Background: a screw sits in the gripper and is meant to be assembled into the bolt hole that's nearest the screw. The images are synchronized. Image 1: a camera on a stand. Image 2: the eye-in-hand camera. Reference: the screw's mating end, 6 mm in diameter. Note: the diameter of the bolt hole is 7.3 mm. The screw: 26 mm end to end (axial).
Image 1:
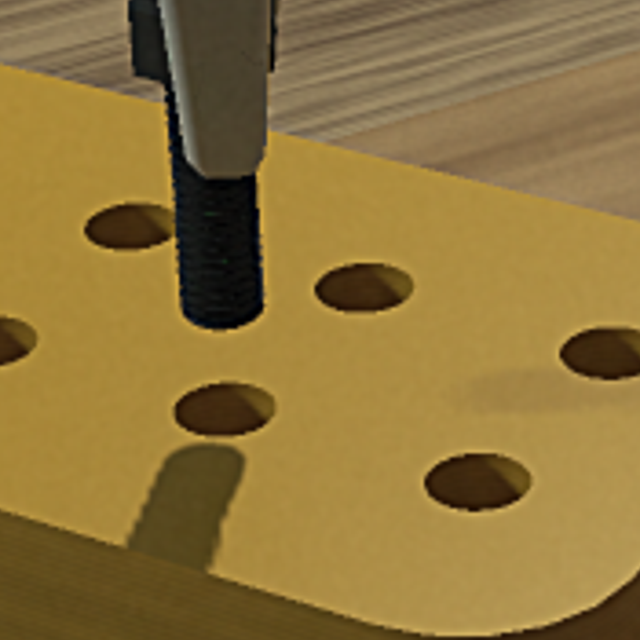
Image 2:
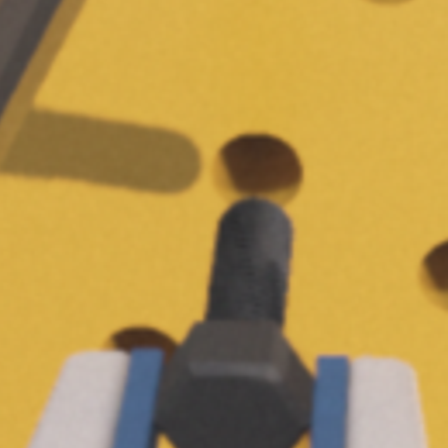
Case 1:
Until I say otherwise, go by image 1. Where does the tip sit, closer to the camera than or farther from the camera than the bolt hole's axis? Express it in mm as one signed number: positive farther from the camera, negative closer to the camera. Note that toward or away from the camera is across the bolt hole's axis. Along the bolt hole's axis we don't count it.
0.0
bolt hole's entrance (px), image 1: [224, 409]
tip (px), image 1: [223, 309]
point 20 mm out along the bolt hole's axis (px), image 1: [207, 158]
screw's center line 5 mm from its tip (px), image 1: [218, 247]
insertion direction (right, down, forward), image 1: [0.06, 0.82, 0.57]
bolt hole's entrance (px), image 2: [257, 173]
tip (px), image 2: [255, 229]
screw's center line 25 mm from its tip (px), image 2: [232, 420]
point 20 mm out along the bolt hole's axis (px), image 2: [250, 308]
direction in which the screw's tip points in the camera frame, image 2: [0.02, -0.60, 0.80]
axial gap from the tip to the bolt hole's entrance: 8.1 mm
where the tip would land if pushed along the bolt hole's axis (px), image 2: [258, 177]
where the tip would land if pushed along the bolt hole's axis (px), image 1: [230, 409]
